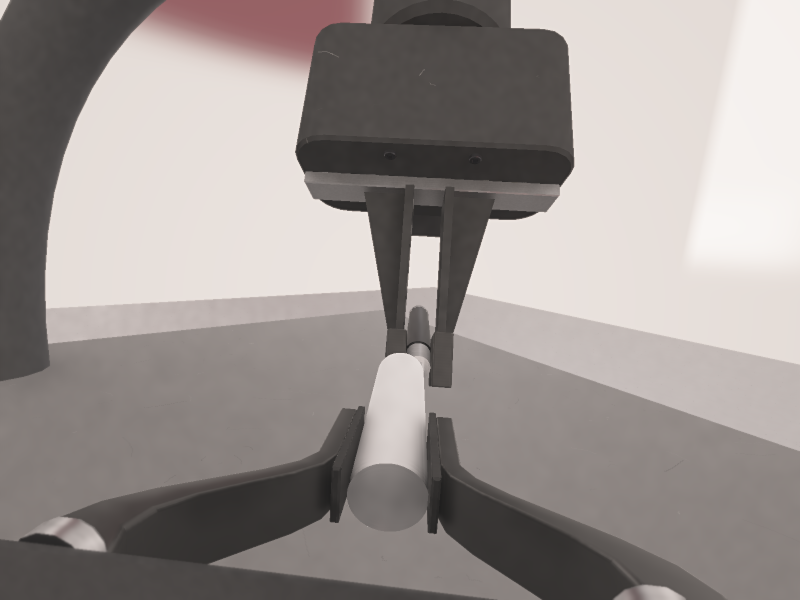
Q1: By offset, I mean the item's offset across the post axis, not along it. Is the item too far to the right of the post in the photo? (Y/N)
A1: N
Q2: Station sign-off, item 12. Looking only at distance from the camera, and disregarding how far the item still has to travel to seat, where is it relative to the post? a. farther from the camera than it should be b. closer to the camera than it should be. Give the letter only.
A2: b
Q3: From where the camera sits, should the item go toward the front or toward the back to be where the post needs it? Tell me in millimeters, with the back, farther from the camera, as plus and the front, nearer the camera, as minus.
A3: +9.1 mm
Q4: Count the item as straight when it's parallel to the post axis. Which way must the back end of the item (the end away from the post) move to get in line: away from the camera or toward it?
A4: Toward it
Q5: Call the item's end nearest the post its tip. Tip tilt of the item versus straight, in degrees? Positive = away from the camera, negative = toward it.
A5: -4°
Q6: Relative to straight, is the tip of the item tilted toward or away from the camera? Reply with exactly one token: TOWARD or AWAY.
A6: TOWARD
